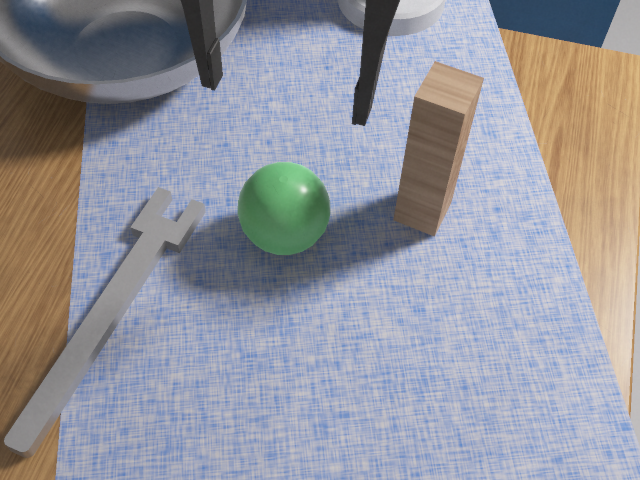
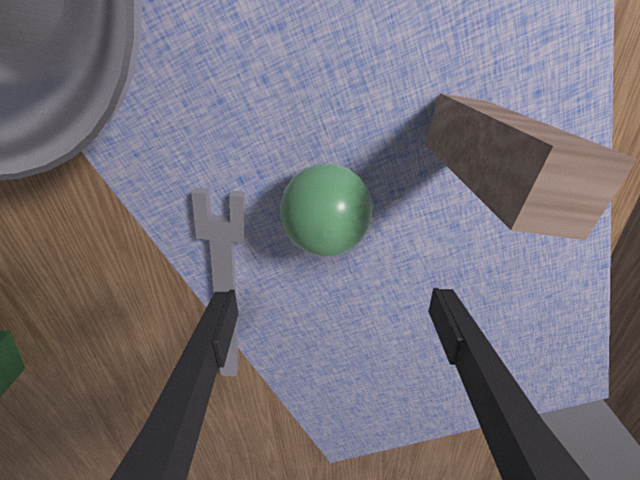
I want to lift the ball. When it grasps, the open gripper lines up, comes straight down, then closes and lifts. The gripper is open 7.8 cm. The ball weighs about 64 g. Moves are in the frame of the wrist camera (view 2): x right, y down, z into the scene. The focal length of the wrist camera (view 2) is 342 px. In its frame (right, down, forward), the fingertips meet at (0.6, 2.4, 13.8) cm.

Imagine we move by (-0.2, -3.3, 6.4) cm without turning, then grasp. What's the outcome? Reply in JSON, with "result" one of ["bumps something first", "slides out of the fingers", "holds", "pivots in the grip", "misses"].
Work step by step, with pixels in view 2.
Open fingertips: (260, 226) and (392, 225)
Their height above the table: 5.0 cm
Way in: clear.
The fingers overlap it by 0.8 cm from their tips.
They meet a corner or a slope.
That's too steep for friction to hold.
Answer: {"result": "slides out of the fingers"}

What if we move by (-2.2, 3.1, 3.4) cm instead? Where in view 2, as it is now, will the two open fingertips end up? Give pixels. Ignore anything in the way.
(210, 350) and (365, 348)

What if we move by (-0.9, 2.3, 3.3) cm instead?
(234, 335) and (390, 334)
